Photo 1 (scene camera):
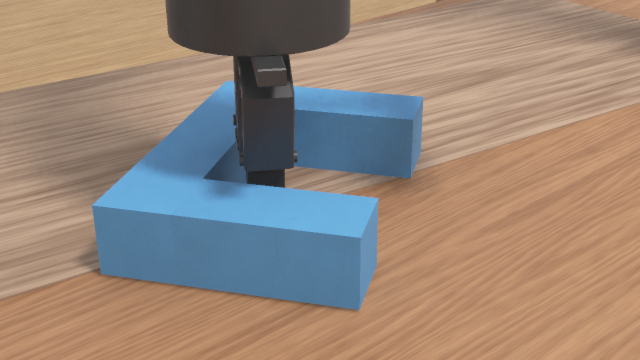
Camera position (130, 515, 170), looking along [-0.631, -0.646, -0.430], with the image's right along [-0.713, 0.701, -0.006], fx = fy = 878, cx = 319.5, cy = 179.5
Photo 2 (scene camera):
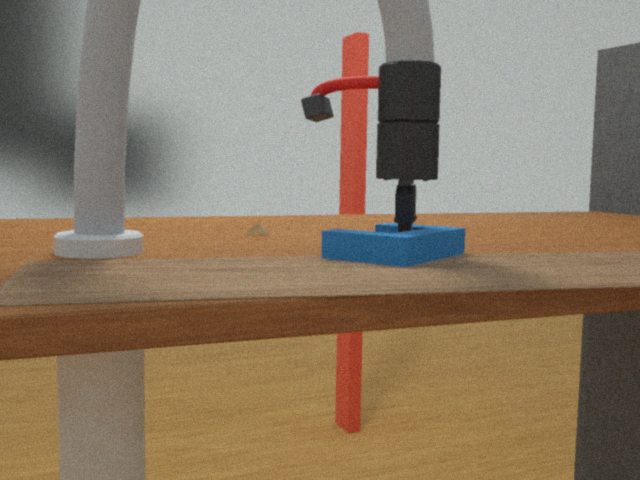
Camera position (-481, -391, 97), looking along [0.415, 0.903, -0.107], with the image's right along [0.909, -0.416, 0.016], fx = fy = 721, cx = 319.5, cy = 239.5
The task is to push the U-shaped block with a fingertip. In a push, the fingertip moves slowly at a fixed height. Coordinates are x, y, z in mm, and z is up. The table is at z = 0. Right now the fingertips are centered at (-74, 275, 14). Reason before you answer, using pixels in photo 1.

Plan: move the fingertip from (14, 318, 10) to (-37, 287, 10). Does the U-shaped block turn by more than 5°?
Center of mass: (259, 172)
Path: (141, 339) to (212, 244)
The line of the push goes through the center of mass.
That leaves almost no lever to turn it.
Answer: No
